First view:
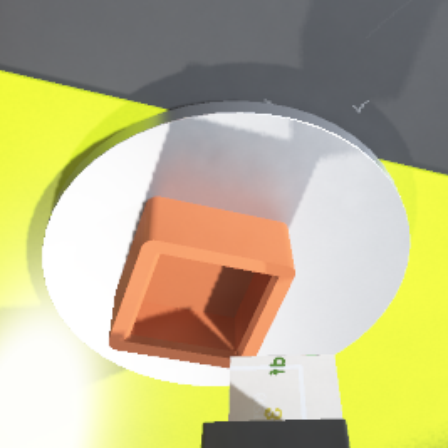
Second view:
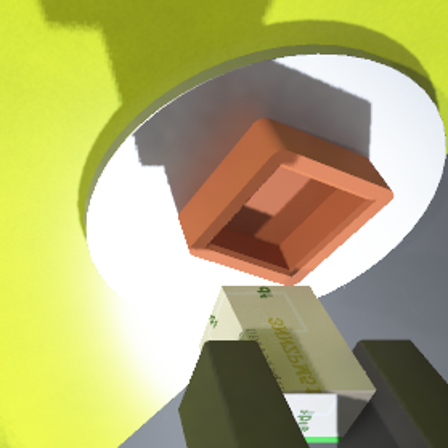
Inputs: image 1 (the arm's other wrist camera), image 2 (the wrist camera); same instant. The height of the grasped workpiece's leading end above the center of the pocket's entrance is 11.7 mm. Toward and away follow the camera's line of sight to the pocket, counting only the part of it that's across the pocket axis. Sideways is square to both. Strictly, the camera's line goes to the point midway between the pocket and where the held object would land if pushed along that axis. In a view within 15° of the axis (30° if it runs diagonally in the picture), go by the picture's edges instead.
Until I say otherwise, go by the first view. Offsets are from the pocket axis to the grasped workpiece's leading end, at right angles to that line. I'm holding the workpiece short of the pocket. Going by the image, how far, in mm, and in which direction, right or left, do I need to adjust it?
13.0 mm, left
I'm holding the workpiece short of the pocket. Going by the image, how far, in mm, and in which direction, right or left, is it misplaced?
13.0 mm, right
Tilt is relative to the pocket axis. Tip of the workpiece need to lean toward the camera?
Yes
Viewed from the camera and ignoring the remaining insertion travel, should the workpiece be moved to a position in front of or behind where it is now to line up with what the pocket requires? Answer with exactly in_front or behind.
in_front
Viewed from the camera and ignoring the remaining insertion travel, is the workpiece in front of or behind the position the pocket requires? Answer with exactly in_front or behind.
behind
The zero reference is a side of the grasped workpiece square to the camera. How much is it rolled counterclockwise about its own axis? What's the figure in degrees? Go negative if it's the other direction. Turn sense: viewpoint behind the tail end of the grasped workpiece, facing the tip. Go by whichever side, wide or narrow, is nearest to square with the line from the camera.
-0.9
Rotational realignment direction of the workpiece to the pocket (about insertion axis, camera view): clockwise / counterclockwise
clockwise
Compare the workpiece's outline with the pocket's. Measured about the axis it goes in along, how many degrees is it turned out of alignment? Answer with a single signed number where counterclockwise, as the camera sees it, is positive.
+20.7 degrees
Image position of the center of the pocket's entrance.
(200, 309)
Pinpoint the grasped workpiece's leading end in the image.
(283, 389)
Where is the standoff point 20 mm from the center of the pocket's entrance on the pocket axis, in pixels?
(200, 424)
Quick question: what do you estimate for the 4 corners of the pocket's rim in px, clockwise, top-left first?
(159, 257), (272, 279), (236, 356), (129, 338)
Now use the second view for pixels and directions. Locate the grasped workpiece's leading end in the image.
(250, 315)
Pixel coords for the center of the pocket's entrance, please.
(286, 225)
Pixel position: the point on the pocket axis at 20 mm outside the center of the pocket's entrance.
(326, 302)
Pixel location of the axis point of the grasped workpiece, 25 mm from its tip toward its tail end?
(305, 422)
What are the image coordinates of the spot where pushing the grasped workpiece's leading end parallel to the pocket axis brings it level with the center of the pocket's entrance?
(233, 273)
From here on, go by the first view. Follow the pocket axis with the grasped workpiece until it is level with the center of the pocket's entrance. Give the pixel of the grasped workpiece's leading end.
(275, 326)
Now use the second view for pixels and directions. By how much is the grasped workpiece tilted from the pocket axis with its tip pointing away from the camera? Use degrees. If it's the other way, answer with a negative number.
+2.2
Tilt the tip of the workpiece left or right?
Right
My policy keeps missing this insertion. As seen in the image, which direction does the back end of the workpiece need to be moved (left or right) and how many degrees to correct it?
Left, 3.9 degrees
